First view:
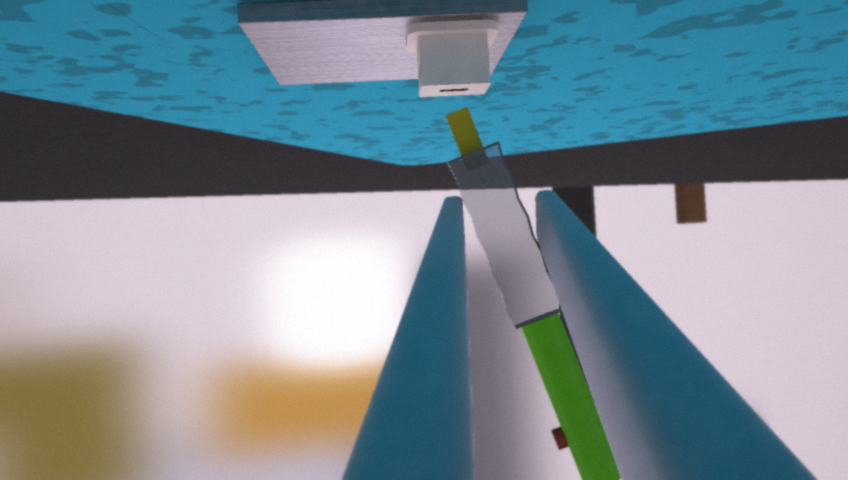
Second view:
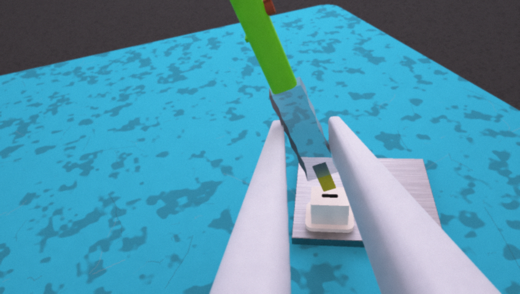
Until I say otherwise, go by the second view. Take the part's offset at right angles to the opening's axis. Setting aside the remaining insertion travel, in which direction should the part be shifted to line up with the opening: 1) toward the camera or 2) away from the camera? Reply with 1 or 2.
2
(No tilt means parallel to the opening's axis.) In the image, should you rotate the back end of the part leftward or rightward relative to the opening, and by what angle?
Rightward, 18°
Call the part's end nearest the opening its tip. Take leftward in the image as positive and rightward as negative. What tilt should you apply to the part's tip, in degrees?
18°
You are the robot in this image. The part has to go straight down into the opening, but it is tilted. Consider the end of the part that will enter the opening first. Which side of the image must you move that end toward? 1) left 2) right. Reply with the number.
1
